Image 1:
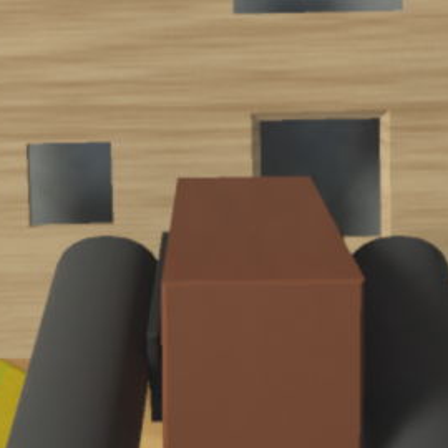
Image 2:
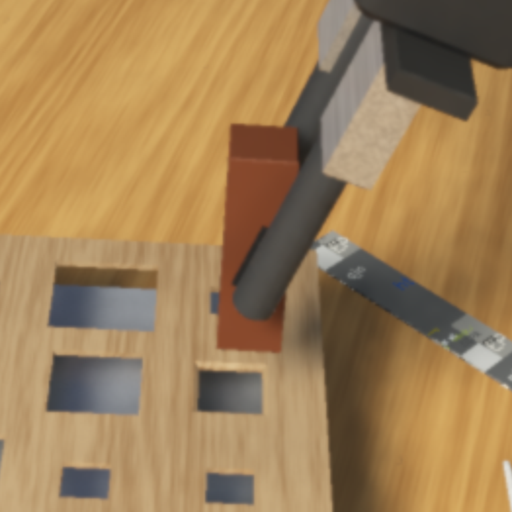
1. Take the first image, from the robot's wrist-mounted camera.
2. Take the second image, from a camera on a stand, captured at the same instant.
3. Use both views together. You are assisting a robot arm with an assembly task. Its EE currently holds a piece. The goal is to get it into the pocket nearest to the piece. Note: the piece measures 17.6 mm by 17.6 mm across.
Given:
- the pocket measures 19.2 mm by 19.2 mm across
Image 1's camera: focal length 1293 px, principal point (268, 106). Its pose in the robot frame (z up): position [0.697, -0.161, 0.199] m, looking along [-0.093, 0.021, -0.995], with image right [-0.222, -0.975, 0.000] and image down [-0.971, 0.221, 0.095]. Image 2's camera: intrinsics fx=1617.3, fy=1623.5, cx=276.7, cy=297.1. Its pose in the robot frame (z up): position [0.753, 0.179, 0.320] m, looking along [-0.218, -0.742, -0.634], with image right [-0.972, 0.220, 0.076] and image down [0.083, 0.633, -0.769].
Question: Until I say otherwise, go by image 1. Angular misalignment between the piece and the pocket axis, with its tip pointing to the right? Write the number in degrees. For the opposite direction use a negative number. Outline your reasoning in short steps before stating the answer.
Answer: Tip at (243, 241)
50 mm back along its center line: (258, 344)
If it were straight, that would be at (233, 345)
The difference has a component of 24.9 px to the right
At about 10.44 px/mm, that's 24.9 / 10.44 = 2.4 mm
Its rear end leans asin(2.4 / 50) = 3° that way, so its tip points to the left
So: -3
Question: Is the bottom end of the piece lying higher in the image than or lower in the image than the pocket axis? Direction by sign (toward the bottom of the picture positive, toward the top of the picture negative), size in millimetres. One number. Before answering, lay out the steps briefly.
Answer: Tip at (243, 241), pocket at (321, 179)
Gap along the axis ≈ 31.9 mm
Pushed straight in, it lands at (247, 201)
Its miss has a component of 21.6 px toward the bottom of the picture
Scale that way ≈ 6.23 px/mm
Offset = 21.6 / 6.23 = 3.5 mm
So: 3.5
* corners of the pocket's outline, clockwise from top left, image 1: (259, 120), (381, 118), (382, 238), (262, 240)
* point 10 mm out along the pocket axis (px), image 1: (323, 189)
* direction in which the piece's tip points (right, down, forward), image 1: [-0.05, -0.09, 0.99]
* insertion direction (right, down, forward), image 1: [0.00, -0.10, 1.00]
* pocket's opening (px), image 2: (230, 387)
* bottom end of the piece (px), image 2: (248, 332)
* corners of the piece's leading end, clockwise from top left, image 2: (217, 311), (280, 314), (280, 354), (216, 350)
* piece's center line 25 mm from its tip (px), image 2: (254, 258)
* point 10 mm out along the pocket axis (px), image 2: (232, 362)
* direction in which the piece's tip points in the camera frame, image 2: [-0.07, 0.80, 0.60]
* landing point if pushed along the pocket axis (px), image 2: (241, 415)
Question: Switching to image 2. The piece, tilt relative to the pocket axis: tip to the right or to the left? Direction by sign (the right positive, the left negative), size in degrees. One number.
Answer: 0
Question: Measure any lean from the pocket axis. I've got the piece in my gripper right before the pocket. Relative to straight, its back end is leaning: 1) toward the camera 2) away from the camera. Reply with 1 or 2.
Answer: 2
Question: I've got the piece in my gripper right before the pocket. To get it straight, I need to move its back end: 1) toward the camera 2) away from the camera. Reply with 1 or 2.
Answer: 1
